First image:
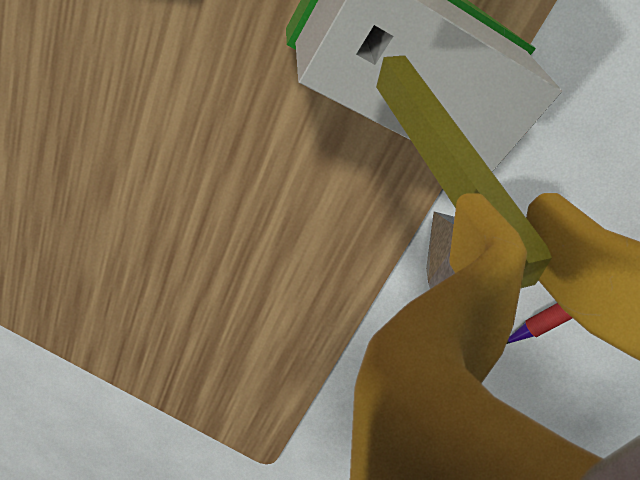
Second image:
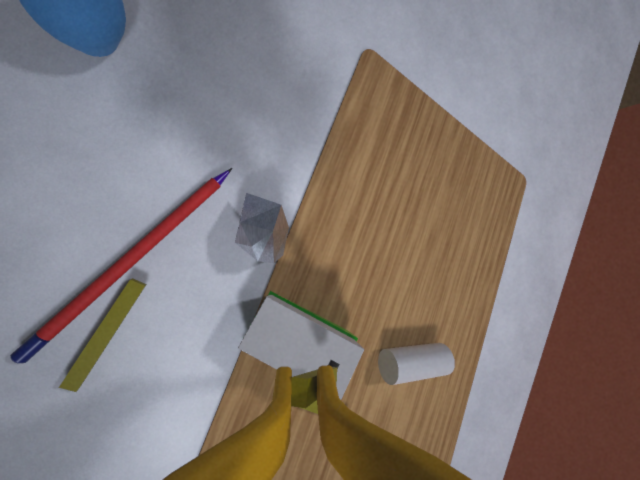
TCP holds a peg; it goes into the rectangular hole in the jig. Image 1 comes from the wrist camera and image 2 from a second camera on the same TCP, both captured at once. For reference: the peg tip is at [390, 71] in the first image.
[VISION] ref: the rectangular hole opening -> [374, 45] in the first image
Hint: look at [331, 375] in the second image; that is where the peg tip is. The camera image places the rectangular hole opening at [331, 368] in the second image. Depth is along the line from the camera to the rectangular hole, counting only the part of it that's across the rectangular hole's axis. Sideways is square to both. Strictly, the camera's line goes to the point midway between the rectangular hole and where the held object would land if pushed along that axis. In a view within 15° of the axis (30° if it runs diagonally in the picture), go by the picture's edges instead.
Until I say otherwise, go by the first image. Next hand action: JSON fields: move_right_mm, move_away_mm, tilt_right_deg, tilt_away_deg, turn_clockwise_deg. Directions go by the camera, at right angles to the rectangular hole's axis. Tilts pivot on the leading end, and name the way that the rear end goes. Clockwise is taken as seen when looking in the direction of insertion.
{"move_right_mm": -1.3, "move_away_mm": -1.5, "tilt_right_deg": -10, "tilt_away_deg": -18, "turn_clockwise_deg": 24}

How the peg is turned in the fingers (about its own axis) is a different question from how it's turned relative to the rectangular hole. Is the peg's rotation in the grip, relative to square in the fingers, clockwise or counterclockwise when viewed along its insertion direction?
Clockwise

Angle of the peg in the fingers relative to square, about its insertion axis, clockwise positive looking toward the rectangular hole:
+6°

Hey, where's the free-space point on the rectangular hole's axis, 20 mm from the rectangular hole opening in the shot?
[386, 77]

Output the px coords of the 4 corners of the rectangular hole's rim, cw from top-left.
[374, 24], [393, 36], [375, 65], [355, 54]

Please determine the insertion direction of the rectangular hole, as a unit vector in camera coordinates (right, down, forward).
[-0.06, -0.63, 0.77]

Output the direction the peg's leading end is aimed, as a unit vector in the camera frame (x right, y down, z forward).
[-0.33, -0.75, 0.57]

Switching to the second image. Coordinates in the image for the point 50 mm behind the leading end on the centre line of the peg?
[307, 387]

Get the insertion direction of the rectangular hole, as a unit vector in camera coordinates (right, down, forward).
[-0.09, 0.18, 0.98]

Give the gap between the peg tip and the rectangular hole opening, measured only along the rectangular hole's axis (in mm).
14 mm

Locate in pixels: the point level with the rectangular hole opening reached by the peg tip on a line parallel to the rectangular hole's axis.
[328, 367]

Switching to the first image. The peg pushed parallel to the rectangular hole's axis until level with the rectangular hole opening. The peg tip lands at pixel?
[381, 48]

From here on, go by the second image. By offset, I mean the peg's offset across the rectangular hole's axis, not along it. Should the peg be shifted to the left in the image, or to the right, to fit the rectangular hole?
It should be shifted to the right.

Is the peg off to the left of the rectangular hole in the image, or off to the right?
It's off to the left.

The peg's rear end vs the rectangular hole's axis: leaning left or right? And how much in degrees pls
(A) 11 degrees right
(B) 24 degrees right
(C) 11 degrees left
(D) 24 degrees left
C

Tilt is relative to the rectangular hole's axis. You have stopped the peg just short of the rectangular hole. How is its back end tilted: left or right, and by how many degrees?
Left, 11°
